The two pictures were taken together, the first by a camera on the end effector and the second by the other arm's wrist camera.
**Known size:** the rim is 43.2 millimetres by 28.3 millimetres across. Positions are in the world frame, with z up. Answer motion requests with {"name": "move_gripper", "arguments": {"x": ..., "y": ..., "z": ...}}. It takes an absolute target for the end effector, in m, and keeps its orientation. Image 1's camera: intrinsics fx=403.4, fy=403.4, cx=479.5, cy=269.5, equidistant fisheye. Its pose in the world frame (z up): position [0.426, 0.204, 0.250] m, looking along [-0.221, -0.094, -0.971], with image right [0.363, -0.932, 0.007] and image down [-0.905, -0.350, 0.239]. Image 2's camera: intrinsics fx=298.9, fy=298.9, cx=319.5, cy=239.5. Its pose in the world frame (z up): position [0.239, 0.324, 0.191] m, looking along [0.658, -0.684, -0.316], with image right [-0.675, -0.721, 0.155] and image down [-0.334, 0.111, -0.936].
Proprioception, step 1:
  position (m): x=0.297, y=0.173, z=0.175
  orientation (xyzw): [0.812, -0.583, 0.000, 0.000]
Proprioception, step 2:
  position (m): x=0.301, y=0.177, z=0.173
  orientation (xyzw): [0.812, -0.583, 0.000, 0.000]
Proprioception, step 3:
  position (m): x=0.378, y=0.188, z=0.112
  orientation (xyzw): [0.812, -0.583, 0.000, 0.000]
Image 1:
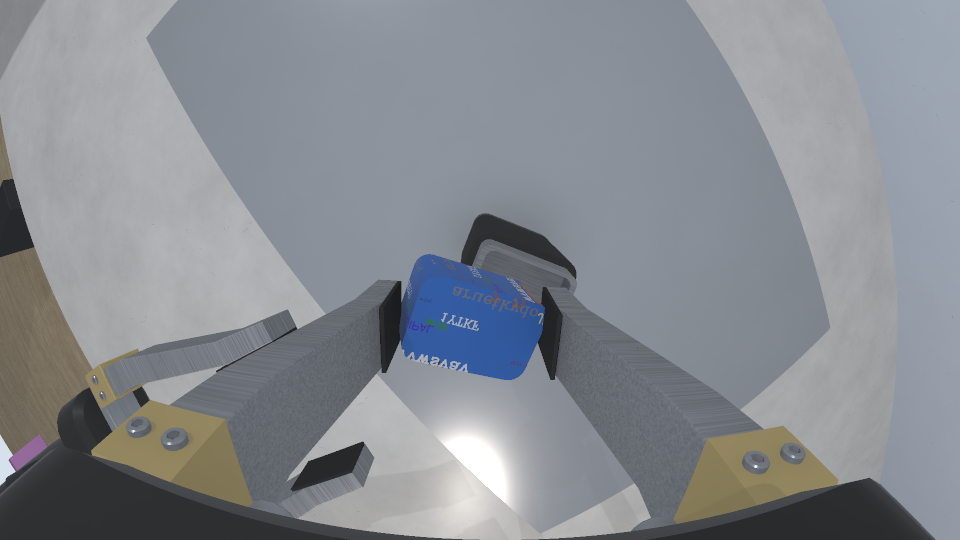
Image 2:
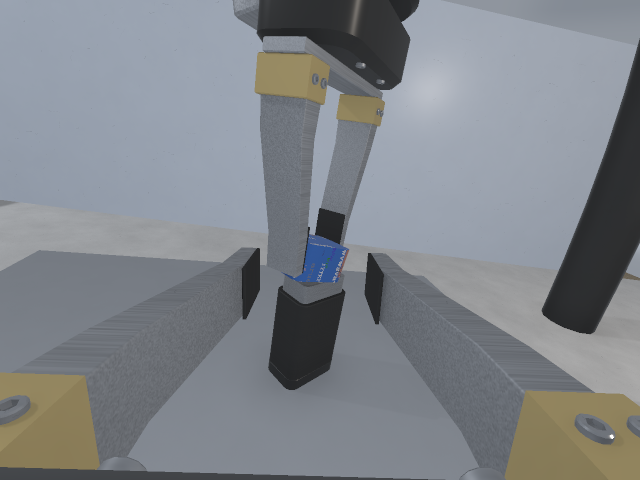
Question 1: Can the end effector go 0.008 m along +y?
{"name": "move_gripper", "arguments": {"x": 0.378, "y": 0.196, "z": 0.112}}
